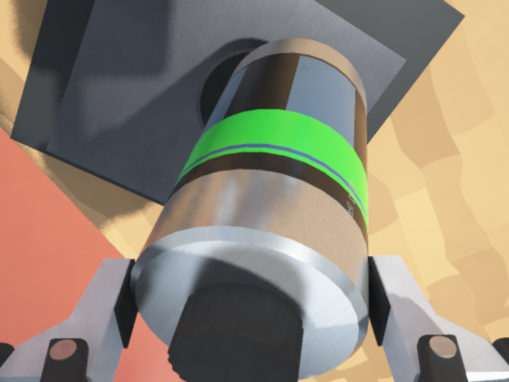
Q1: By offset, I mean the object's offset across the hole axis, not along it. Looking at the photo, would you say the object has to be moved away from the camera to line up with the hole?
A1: Yes
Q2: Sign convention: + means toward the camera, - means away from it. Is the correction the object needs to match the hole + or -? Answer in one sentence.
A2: The correction is -.
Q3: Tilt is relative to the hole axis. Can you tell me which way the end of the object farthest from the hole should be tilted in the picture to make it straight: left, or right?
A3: Right
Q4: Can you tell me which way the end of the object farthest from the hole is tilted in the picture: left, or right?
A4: Left
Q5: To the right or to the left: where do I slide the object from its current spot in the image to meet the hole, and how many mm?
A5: To the left, 18.1 mm
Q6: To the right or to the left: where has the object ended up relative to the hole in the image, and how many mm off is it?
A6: To the right, 18.1 mm
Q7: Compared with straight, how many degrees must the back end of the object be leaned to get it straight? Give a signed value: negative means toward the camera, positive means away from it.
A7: -6°
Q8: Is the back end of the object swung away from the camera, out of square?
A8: Yes
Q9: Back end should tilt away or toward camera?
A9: toward
